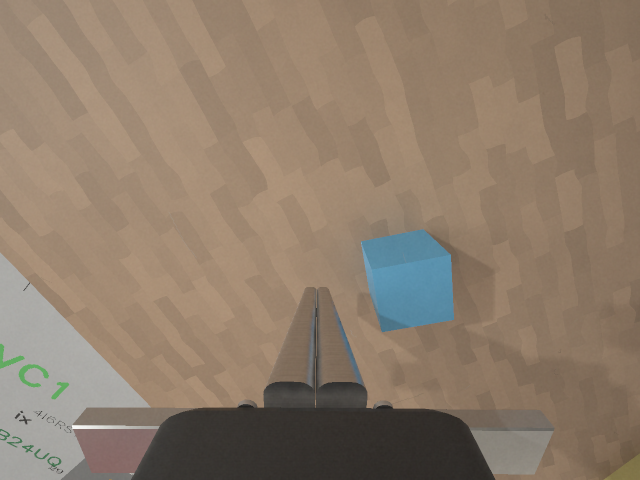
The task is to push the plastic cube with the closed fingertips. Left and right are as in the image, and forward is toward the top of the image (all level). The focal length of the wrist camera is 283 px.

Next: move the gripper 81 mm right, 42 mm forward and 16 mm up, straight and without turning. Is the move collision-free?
No

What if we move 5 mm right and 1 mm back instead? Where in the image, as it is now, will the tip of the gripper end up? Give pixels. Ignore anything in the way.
(326, 301)

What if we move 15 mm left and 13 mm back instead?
(287, 322)

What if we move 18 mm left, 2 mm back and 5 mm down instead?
(282, 297)

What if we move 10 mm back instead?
(316, 316)

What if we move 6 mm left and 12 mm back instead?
(304, 319)
